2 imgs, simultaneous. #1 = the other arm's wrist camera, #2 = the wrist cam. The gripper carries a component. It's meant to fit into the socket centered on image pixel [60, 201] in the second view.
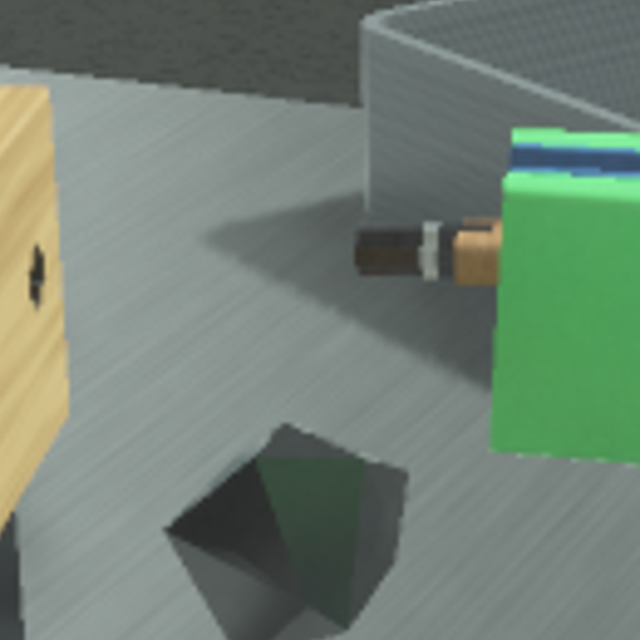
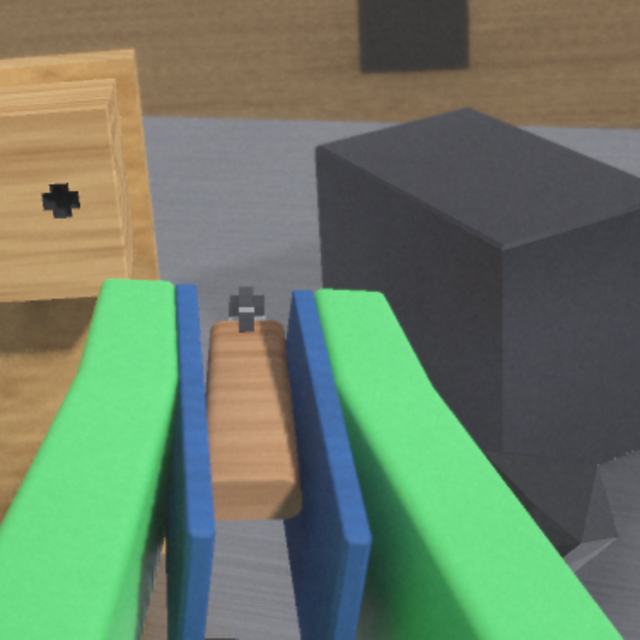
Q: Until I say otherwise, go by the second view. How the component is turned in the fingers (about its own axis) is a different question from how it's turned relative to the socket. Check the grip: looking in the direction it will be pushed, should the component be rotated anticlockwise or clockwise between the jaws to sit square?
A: It should be rotated clockwise between the jaws.
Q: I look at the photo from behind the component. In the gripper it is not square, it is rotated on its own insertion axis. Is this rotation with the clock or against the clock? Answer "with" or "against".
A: against
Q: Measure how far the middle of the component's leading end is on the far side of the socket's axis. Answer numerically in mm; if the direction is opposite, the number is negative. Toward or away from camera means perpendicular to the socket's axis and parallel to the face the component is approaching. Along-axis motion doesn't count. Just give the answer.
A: 0.0
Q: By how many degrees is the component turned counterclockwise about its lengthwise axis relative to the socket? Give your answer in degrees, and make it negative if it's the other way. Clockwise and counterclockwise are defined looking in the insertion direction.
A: -2
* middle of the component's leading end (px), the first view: [358, 248]
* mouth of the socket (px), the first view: [37, 276]
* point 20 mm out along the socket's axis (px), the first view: [278, 283]
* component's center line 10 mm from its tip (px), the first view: [470, 251]
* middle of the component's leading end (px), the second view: [246, 301]
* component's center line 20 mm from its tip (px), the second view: [247, 382]
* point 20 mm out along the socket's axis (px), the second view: [41, 261]
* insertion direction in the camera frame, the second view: [0.05, -0.39, 0.92]
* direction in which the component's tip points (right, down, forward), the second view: [0.05, -0.39, 0.92]
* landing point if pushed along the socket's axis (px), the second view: [245, 228]
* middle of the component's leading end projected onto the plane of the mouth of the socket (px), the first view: [109, 241]
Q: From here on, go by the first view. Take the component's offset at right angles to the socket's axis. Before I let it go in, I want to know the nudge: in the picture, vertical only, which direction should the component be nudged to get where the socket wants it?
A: Down
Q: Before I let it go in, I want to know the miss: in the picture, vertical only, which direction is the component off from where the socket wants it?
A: Up
